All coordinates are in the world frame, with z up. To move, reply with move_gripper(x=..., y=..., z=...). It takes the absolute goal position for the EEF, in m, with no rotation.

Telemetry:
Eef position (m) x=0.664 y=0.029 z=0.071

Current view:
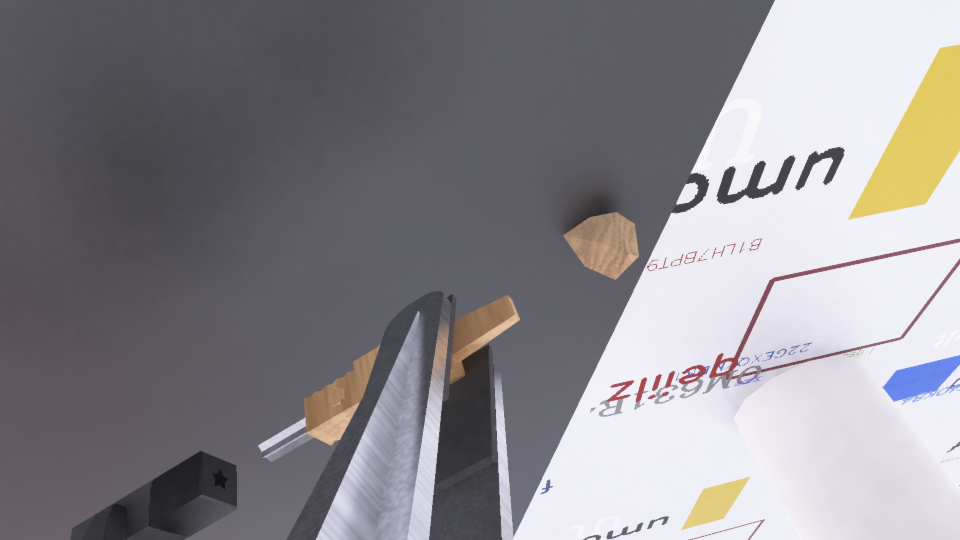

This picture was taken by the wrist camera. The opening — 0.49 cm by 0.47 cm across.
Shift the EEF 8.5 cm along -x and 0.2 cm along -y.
move_gripper(x=0.579, y=0.027, z=0.071)
